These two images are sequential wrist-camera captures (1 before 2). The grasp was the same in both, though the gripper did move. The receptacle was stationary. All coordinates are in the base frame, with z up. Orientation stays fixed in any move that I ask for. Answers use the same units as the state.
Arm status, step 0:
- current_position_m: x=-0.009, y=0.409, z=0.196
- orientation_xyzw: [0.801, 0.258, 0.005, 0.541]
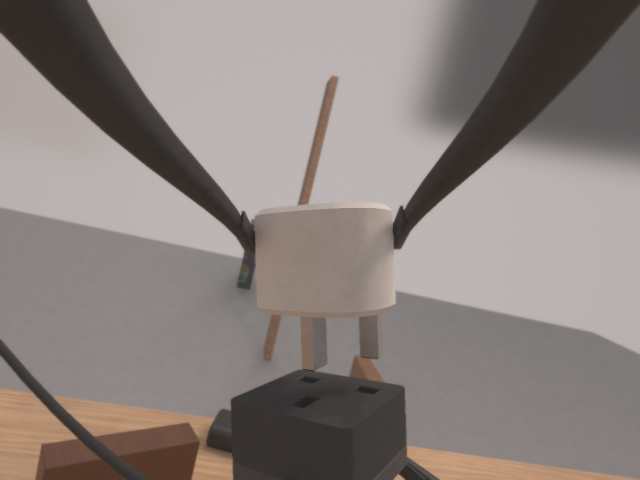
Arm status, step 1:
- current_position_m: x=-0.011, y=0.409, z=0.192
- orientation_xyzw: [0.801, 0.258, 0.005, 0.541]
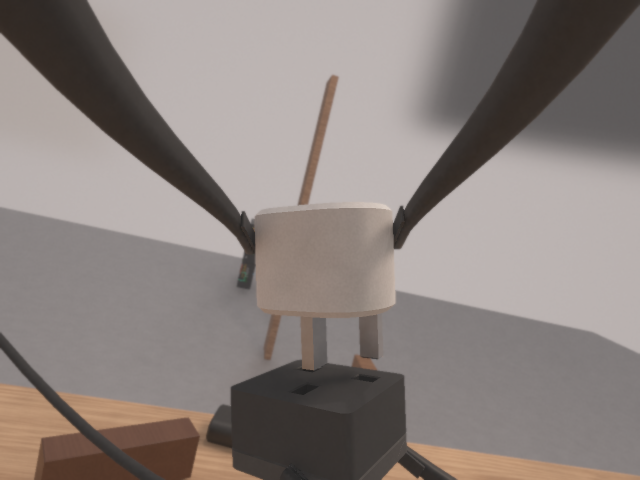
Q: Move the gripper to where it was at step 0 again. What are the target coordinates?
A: x=-0.009, y=0.409, z=0.196
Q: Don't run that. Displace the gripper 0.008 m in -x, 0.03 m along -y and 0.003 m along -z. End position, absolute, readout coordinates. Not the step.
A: x=-0.019, y=0.379, z=0.189
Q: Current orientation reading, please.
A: [0.801, 0.258, 0.005, 0.541]
